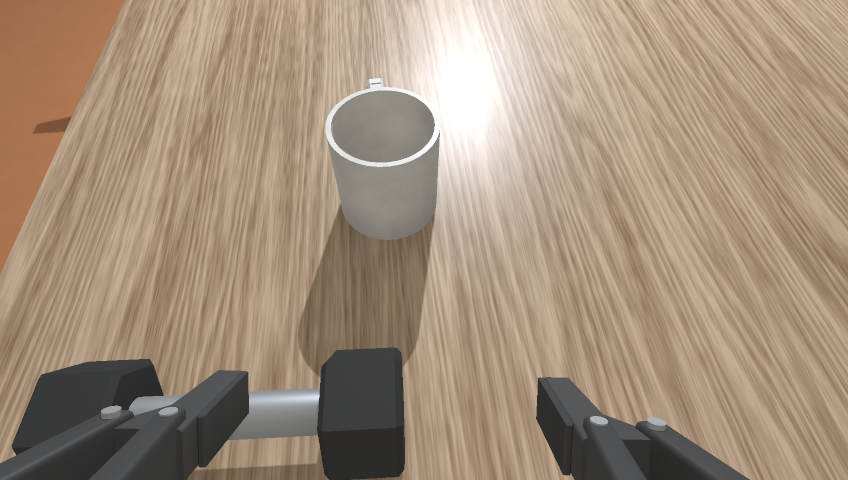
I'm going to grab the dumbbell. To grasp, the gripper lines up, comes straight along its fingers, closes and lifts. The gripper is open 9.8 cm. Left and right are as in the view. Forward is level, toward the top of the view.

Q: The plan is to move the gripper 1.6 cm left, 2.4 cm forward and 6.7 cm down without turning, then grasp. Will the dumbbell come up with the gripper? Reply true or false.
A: false

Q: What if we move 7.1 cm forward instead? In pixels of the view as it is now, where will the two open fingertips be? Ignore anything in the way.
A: (283, 222) and (514, 227)

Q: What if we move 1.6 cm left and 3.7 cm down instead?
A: (236, 418) and (478, 423)
